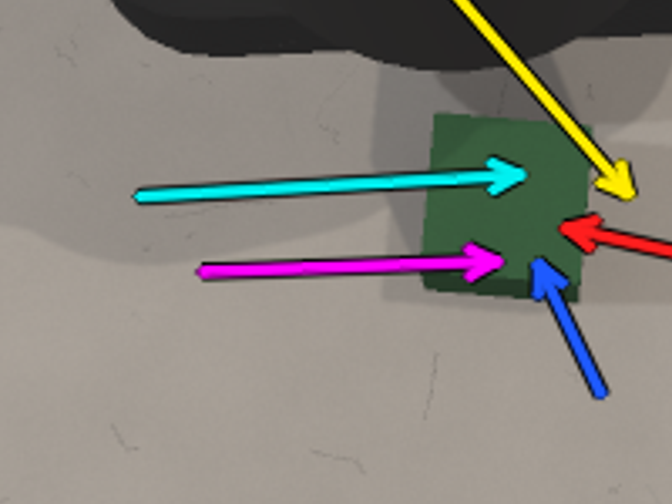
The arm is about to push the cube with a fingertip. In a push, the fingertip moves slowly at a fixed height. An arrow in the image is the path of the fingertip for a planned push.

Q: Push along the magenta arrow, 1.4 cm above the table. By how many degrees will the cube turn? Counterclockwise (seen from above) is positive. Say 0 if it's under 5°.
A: 34
